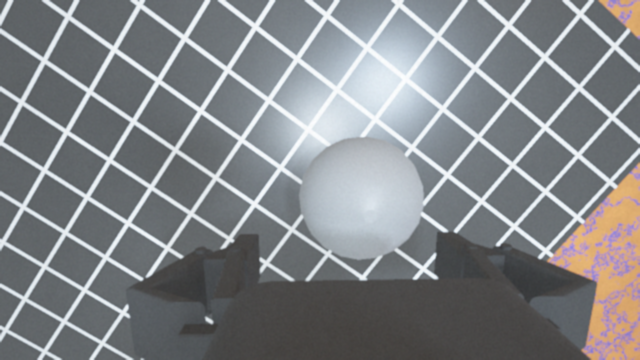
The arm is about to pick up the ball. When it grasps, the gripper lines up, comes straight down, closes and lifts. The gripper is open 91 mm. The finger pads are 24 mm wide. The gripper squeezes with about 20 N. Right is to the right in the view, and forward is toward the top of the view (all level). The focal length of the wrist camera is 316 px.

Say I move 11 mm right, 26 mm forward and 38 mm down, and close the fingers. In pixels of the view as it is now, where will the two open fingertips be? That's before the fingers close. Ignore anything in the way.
(286, 190) and (433, 188)

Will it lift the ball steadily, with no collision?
Yes.
